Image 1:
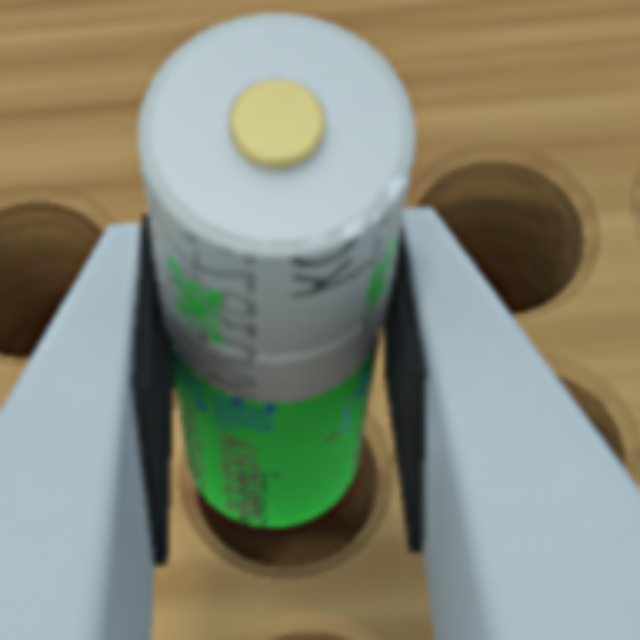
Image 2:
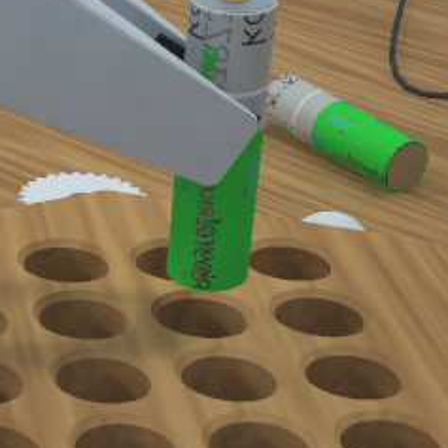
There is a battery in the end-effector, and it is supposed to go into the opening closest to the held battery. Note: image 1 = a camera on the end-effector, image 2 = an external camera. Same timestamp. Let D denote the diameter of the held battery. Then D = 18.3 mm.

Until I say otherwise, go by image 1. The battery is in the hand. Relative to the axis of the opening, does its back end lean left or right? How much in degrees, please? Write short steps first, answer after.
Tip at (272, 443)
50 mm back along its center line: (275, 230)
If it were straight, that would be at (256, 214)
The difference has a component of 17.9 px right
At about 13.39 px/mm, that's 17.9 / 13.39 = 1.3 mm
Its back end leans asin(1.3 / 50) = 1° that way, so its tip points left
So: 1 degree right
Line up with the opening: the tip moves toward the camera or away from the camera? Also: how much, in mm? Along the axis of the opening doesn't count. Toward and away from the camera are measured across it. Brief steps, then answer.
Image 1: tip at (272, 443), opening at (286, 473)
Image 2: tip at (206, 273), opening at (202, 313)
Let g be the gap along the axis, d the offset away from image 1's camera, and s the offset to the right in image 1
s ≈ -1.2 mm
In image 1 it looks 3.2 mm out along the axis: 0.32 g + 0.95 d + 0.01 s = 3.2
In image 2 it looks 9.1 mm out along the axis: 0.89 g + 0.11 d - 0.45 s = 9.1
Solving: g = 9.6 mm, d = 0.1 mm
So: 0.1 mm toward
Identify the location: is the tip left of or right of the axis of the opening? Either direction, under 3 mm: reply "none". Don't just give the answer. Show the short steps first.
Tip at (272, 443), opening at (286, 473)
Gap along the axis ≈ 9.6 mm
Pushed straight in, it lands at (274, 473)
Its miss has a component of 11.4 px left
Scale that way ≈ 9.09 px/mm
Offset = 11.4 / 9.09 = 1.3 mm
So: none
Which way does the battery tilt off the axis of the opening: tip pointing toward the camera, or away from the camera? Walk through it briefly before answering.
Tip at (272, 443)
50 mm back along its center line: (275, 230)
If it were straight, that would be at (256, 214)
The difference has a component of 16.5 px toward the camera
At about 11.85 px/mm, that's 16.5 / 11.85 = 1.4 mm
Its back end leans asin(1.4 / 50) = 2° that way, so its tip points away from the camera
So: Away
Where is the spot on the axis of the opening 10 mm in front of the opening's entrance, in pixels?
(284, 442)
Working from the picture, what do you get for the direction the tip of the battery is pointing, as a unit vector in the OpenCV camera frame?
[0.00, 0.36, 0.93]
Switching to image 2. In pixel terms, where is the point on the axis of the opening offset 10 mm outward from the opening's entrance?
(207, 274)
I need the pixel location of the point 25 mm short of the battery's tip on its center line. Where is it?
(216, 173)
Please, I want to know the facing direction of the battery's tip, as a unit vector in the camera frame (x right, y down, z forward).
[-0.01, 0.86, 0.52]
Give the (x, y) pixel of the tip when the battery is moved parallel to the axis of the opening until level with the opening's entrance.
(202, 310)
